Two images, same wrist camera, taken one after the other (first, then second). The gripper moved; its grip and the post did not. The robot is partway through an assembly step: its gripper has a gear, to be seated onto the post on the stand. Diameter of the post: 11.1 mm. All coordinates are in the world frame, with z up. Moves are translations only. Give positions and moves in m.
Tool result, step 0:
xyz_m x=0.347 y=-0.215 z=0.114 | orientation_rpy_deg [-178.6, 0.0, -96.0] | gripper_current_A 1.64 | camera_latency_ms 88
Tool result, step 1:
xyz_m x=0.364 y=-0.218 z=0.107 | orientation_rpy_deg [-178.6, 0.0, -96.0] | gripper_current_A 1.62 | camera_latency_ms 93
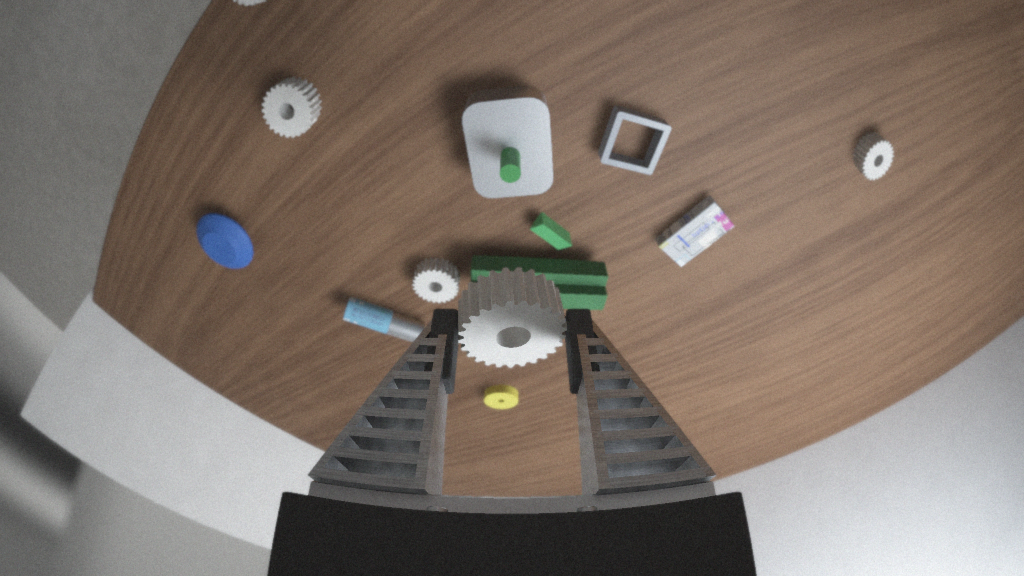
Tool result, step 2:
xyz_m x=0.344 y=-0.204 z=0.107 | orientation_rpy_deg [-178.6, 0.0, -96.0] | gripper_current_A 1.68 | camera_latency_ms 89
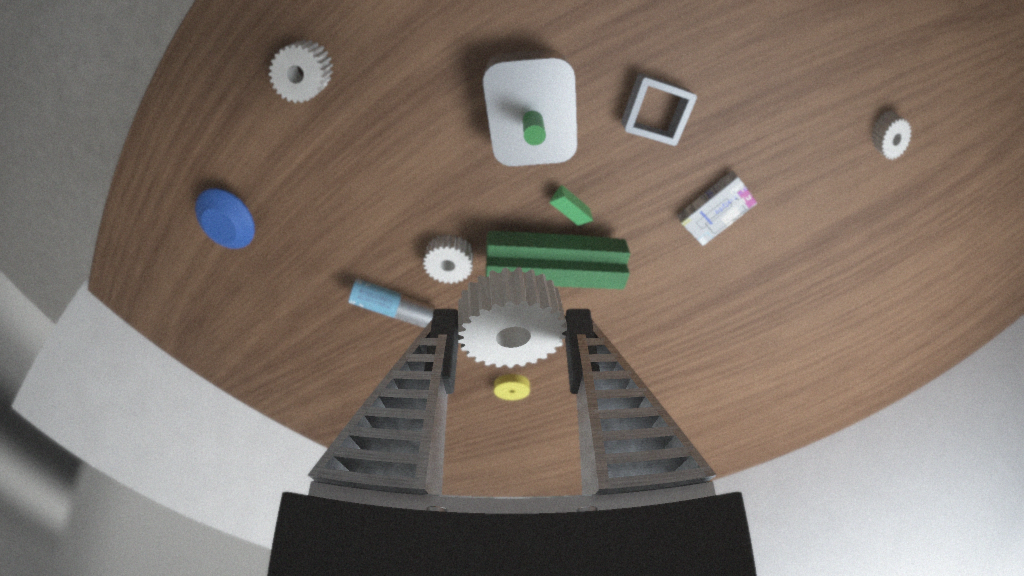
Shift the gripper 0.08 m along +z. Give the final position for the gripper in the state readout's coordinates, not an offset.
x=0.344 y=-0.204 z=0.187
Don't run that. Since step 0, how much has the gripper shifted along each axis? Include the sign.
x=-0.003 y=0.011 z=-0.007
